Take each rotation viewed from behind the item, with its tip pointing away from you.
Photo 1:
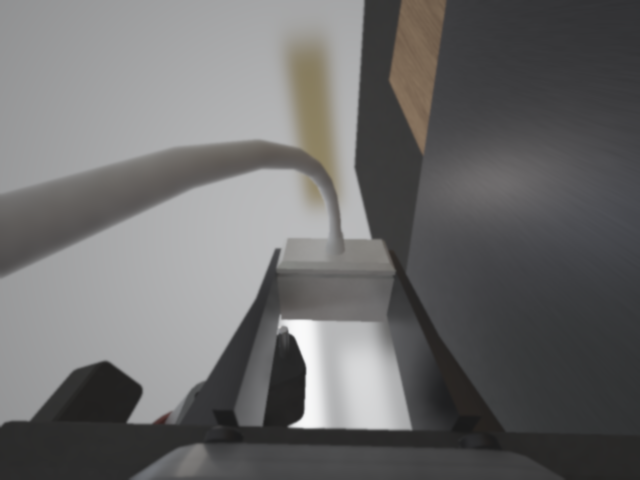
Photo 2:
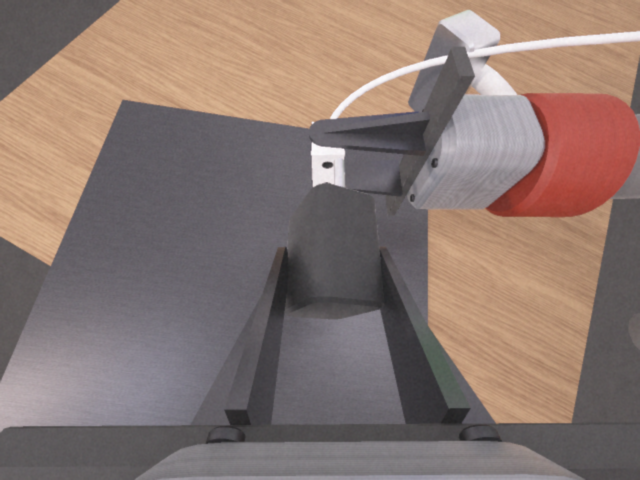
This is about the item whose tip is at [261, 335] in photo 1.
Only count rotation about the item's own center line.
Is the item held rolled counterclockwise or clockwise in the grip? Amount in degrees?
clockwise, 23.9°

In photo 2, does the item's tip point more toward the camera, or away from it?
away
